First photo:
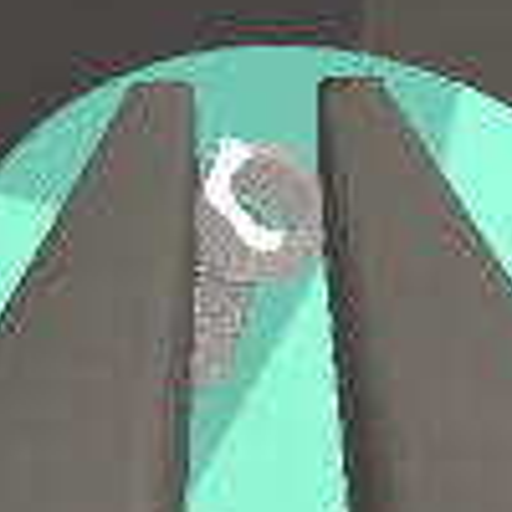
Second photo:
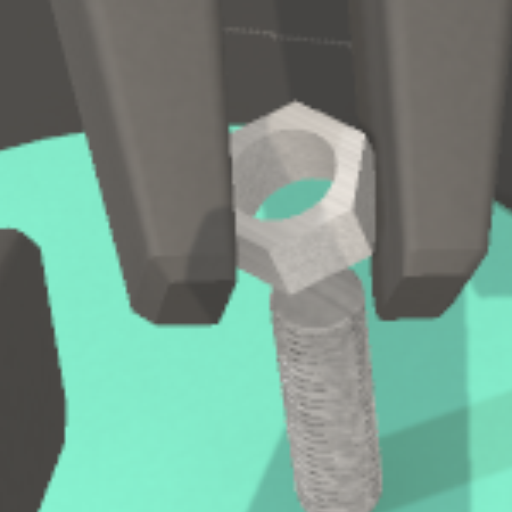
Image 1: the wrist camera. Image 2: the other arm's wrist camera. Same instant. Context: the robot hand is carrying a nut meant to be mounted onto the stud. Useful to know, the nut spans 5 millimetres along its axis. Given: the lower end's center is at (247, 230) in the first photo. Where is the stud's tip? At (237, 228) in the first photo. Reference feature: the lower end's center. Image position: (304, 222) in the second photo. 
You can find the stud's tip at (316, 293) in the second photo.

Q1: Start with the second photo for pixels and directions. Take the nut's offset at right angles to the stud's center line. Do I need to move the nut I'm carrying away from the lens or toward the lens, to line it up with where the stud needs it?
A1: I need to move it toward the lens.
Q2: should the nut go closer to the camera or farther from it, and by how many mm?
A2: closer to the camera, 3 mm
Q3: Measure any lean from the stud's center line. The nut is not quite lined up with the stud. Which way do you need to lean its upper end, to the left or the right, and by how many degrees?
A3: To the right, 11°
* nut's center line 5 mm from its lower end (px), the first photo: (271, 194)
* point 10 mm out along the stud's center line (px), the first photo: (259, 154)
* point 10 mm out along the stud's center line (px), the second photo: (304, 190)
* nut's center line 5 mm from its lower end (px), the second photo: (282, 175)
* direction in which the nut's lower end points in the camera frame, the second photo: [0.18, 0.59, 0.78]
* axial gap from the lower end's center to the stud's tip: 4 mm
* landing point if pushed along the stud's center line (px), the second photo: (309, 260)
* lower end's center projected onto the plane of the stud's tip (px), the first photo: (239, 256)
